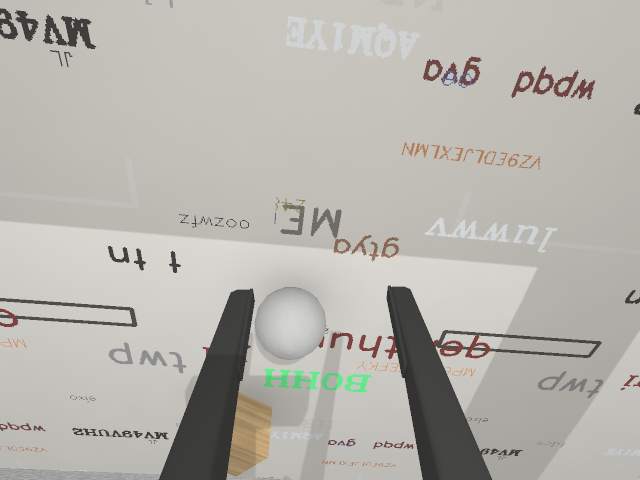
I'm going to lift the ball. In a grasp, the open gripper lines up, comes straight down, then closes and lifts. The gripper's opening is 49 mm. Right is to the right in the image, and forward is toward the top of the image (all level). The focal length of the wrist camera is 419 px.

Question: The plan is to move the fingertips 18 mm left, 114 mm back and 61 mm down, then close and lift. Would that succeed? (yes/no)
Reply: no

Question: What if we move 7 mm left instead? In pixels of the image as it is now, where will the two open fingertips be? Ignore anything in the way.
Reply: (234, 294) and (367, 291)

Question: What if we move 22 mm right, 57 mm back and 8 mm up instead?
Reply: (316, 402) and (428, 400)
